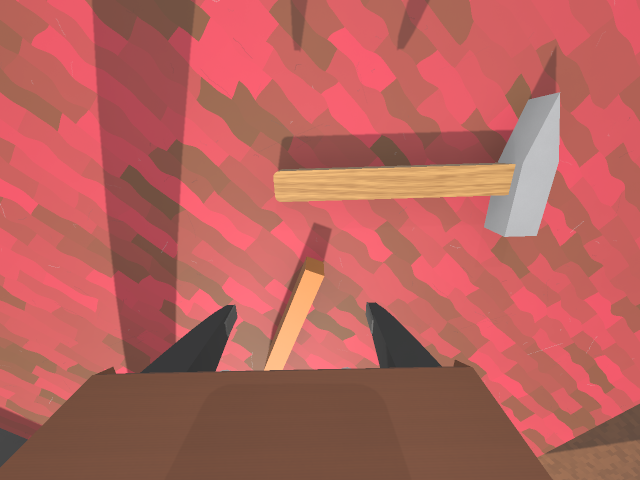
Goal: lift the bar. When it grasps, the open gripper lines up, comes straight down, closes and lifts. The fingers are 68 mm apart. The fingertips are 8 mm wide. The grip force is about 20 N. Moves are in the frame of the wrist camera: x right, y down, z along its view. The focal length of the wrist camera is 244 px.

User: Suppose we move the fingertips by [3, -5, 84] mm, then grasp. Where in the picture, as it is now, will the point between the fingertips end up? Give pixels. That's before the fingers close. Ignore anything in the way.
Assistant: [312, 276]

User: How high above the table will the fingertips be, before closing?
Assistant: 36 mm

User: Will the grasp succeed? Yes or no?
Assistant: No

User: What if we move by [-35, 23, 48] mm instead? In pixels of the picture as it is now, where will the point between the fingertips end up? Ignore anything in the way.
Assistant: [257, 322]

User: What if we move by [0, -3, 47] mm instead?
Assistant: [306, 287]
